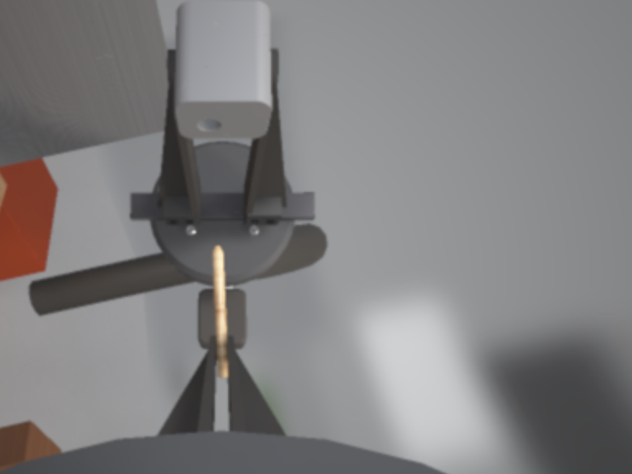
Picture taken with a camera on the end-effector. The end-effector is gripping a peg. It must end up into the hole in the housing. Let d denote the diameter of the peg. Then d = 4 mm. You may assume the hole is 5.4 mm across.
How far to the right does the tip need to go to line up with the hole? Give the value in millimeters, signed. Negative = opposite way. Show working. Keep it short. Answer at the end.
Tip at [217, 246], hole at [209, 125]
Gap along the axis ≈ 17.8 mm
Pushed straight in, it lands at [217, 202]
Its miss has a component of 7.9 px to the right
Scale that way ≈ 3.08 px/mm
Offset = 7.9 / 3.08 = 2.6 mm
So: -2.6
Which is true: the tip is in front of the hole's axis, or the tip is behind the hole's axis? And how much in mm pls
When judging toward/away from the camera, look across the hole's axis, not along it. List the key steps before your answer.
Tip at [217, 246], hole at [209, 125]
Gap along the axis ≈ 17.8 mm
Pushed straight in, it lands at [217, 202]
Its miss has a component of 73.0 px away from the viewer
Scale that way ≈ 1.23 px/mm
Offset = 73.0 / 1.23 = 59.3 mm
So: 59.3 mm behind
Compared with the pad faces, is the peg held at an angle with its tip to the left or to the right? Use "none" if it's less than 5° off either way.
none
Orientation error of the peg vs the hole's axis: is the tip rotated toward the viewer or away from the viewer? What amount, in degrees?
4° toward
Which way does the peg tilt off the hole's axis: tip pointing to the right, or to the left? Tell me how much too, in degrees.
3° left
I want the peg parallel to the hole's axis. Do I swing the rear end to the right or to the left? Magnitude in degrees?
3° left
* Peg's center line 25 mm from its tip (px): [220, 310]
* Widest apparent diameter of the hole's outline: 21 px
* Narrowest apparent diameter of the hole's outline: 11 px
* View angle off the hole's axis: 61°
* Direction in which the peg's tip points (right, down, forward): [-0.04, -1.00, 0.08]
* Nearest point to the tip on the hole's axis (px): [208, 192]
